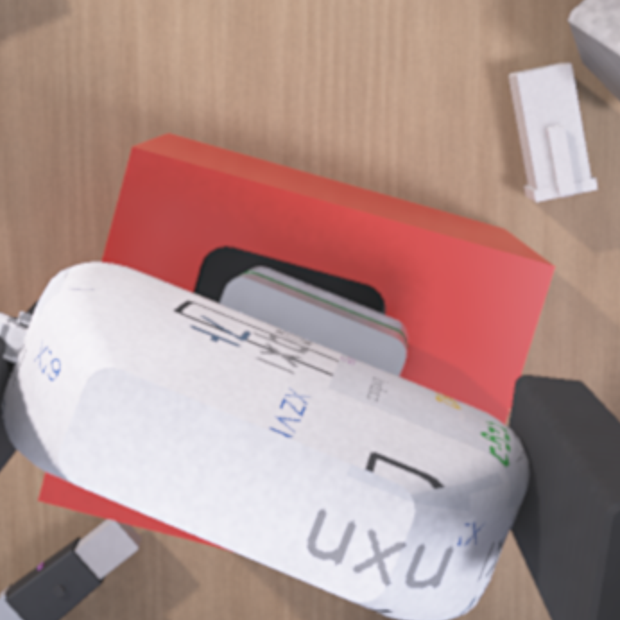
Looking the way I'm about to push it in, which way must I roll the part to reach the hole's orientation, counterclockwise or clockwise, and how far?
Counterclockwise, 5°.
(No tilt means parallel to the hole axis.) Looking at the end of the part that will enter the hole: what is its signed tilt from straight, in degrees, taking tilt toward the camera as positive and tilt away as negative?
-5°
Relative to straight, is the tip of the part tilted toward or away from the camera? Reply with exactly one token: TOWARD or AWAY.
AWAY
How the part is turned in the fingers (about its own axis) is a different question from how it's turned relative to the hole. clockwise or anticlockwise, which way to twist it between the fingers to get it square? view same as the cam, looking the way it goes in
anticlockwise
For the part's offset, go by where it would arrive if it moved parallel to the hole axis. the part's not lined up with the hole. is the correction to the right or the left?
to the left
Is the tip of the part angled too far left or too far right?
Too far right
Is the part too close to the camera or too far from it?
Too far
